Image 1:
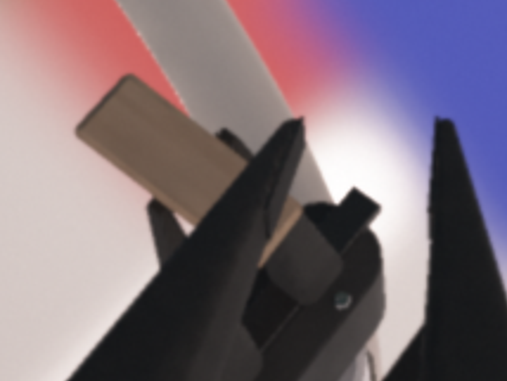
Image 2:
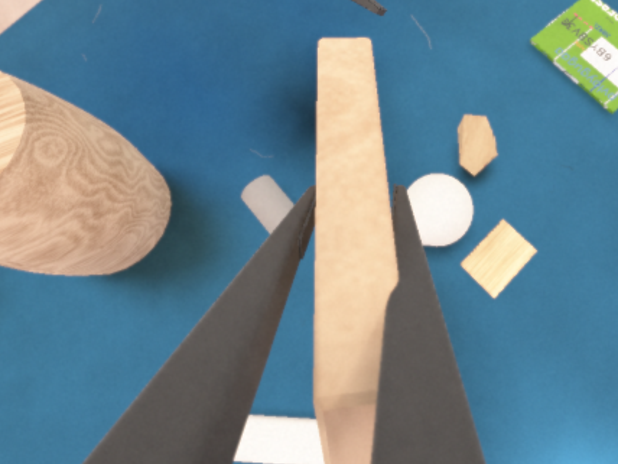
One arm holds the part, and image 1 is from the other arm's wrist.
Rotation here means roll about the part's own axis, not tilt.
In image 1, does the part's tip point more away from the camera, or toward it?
toward
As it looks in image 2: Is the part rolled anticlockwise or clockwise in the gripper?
clockwise
